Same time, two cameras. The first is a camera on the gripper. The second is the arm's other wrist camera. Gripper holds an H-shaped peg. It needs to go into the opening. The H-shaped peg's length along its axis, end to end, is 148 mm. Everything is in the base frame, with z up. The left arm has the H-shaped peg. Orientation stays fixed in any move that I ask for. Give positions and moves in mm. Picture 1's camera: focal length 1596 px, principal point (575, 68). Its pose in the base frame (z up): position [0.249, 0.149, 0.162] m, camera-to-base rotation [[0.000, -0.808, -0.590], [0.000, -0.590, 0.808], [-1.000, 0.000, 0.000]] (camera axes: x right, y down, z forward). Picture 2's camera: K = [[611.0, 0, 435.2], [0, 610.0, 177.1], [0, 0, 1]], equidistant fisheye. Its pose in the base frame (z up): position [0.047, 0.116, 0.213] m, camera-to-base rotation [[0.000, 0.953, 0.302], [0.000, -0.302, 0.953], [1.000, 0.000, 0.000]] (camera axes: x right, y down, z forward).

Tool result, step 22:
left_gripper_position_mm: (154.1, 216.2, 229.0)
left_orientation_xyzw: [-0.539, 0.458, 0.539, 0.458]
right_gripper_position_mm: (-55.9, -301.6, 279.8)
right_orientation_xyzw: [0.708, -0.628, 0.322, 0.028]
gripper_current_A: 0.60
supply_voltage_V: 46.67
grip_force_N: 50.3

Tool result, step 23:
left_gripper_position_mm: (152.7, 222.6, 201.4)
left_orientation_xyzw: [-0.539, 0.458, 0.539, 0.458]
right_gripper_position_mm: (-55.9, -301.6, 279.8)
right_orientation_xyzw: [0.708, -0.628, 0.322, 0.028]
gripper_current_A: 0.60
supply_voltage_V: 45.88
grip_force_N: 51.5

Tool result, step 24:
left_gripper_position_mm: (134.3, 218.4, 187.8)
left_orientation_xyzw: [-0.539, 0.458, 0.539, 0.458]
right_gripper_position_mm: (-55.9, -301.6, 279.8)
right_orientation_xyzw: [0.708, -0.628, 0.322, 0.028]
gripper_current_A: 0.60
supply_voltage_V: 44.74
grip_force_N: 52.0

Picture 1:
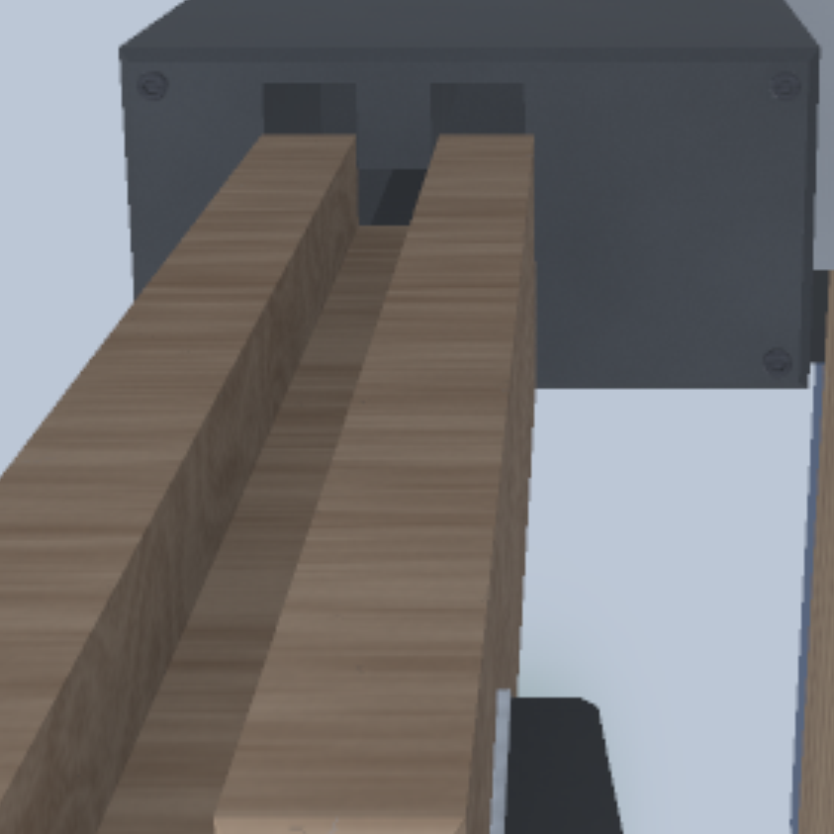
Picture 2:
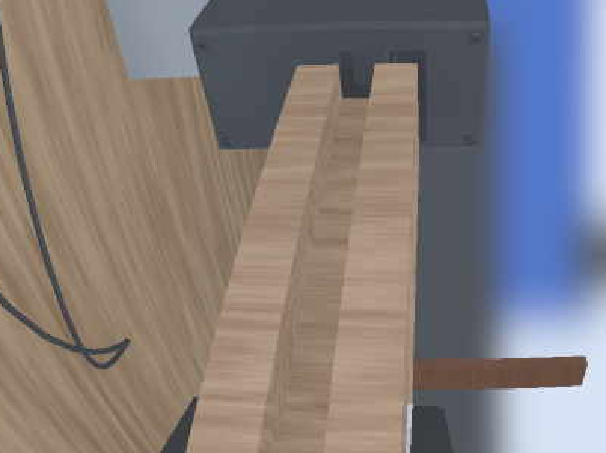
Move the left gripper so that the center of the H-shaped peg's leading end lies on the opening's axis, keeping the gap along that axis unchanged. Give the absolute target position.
(138.0, 220.0, 190.0)
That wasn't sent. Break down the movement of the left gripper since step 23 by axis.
(-18.4, -4.2, -13.6)
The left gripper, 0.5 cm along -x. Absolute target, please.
(129.3, 218.4, 187.8)
